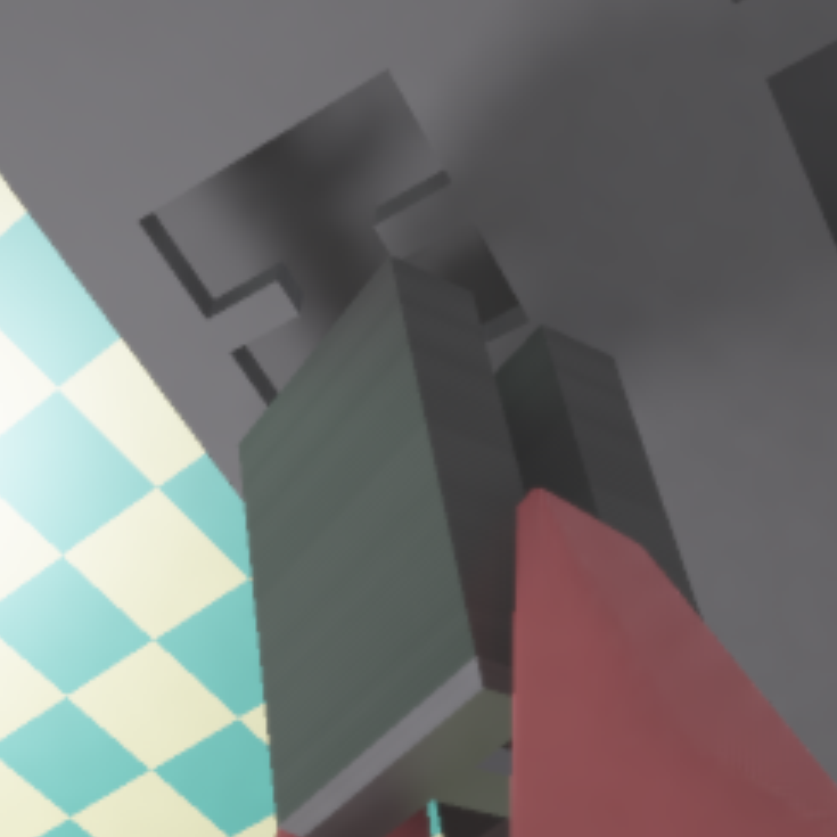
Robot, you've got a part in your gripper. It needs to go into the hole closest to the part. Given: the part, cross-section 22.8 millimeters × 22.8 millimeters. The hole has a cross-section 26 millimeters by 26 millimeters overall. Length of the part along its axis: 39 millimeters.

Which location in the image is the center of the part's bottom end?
(420, 391)
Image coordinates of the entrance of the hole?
(335, 271)
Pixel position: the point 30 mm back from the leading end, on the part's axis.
(484, 686)
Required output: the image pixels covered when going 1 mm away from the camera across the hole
10.4
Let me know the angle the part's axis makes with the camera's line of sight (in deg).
45.8°
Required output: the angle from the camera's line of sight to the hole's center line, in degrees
23.6°
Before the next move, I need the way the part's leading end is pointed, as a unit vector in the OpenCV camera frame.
[-0.10, -0.80, 0.59]
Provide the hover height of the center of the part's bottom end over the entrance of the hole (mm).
13.2 mm
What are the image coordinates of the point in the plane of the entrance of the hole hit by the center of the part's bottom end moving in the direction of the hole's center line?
(424, 323)
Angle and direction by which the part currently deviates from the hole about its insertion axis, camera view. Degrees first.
25.6° counterclockwise
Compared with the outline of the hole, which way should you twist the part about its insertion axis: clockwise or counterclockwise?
Twist it clockwise.
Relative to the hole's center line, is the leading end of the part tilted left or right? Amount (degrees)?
Left, 12.4°
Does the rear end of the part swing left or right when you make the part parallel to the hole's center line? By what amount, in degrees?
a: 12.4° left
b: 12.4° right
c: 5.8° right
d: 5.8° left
a
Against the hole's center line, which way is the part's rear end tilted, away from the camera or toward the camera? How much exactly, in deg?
Away, 15.8°
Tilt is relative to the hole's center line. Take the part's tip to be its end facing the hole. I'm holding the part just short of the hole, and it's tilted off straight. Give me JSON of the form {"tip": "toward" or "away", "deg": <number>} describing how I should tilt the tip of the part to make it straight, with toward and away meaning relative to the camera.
{"tip": "away", "deg": 15.8}
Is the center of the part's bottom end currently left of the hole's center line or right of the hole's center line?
Right
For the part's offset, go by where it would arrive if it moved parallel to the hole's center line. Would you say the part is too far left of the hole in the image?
No
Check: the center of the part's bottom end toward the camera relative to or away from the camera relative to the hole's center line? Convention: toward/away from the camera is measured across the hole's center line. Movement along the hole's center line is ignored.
Away
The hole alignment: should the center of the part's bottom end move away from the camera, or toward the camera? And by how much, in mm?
Toward, 4.0 mm
